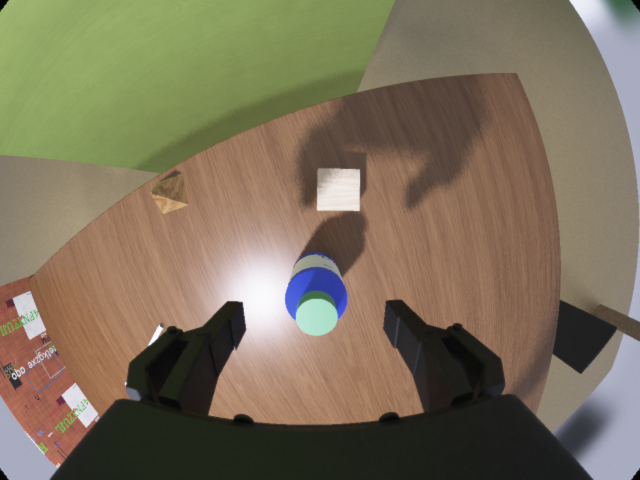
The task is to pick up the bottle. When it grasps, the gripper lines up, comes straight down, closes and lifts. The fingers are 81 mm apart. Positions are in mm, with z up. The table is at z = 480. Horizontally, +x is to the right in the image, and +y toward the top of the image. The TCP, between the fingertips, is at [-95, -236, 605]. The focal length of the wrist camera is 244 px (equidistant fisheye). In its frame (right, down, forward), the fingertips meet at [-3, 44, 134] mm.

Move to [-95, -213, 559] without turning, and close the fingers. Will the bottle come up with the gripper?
No.

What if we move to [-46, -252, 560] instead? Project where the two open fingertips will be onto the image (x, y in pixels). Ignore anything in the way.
[324, 309] and [423, 304]

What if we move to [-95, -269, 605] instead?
[251, 361] and [379, 359]
